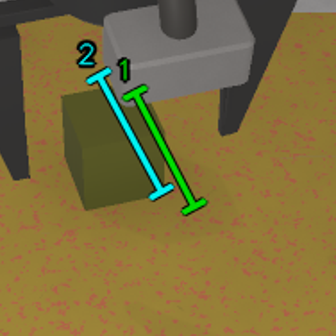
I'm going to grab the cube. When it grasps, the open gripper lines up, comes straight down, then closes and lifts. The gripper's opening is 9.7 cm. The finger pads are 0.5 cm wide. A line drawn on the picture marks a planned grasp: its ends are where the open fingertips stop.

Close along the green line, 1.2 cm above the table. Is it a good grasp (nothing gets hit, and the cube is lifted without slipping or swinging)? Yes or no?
No
